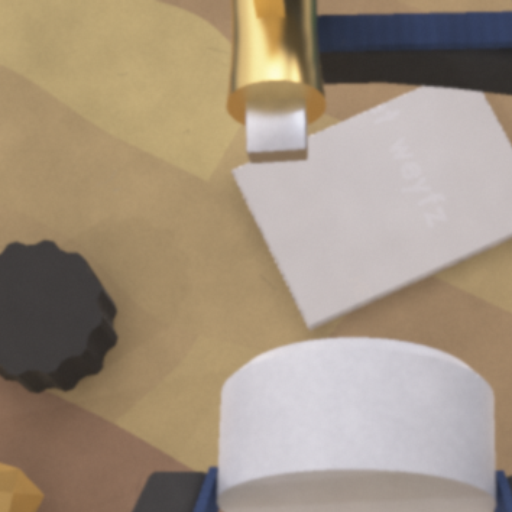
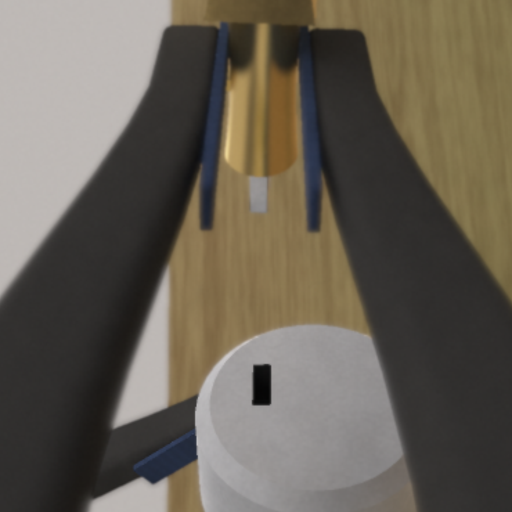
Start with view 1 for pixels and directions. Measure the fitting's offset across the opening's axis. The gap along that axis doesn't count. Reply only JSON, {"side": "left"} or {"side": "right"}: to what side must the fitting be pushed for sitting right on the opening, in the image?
{"side": "right"}
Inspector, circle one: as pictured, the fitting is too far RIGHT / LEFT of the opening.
Left
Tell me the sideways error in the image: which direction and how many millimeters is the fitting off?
Left, 7.8 mm
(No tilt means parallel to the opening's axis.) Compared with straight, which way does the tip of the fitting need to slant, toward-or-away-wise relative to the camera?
Away from the camera
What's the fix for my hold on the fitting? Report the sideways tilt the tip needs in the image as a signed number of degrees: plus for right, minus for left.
-3°
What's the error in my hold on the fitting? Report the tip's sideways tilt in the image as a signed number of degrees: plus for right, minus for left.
3°
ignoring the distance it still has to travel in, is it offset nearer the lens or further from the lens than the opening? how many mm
further from the lens, 0.7 mm
